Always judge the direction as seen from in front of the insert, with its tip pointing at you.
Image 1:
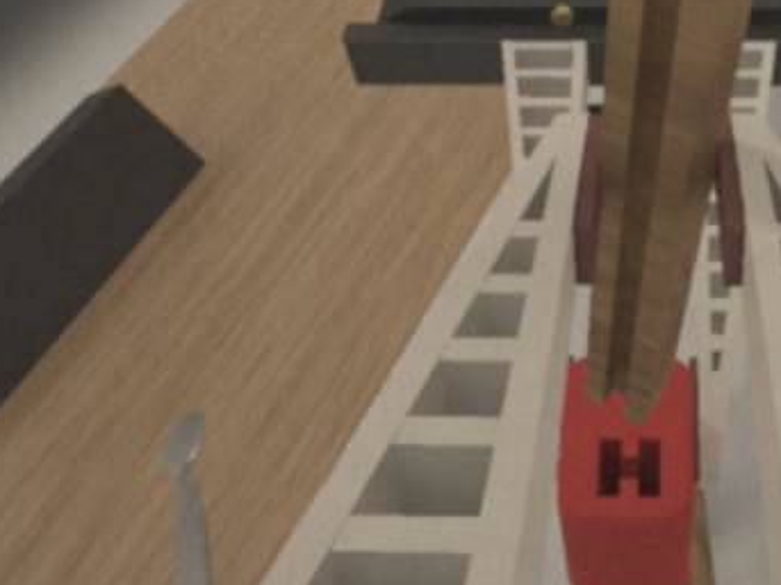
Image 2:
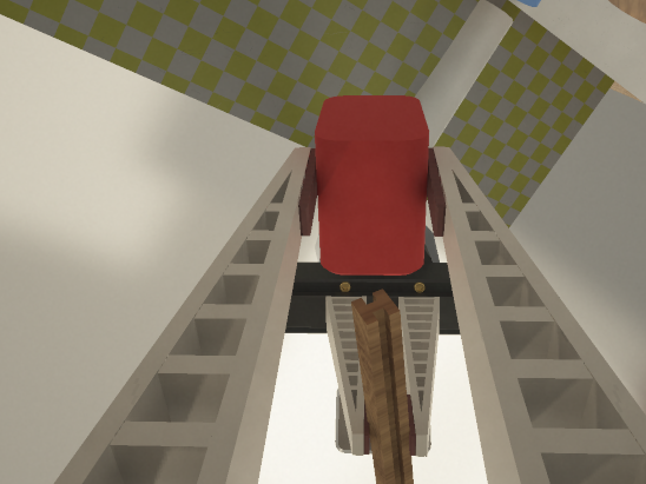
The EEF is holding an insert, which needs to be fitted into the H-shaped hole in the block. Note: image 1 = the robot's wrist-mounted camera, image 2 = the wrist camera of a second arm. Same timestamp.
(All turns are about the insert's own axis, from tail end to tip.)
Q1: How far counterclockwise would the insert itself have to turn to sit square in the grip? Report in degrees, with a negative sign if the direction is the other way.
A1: -27

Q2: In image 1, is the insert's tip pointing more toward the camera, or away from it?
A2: away

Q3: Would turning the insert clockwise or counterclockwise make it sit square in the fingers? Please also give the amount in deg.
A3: 27° clockwise
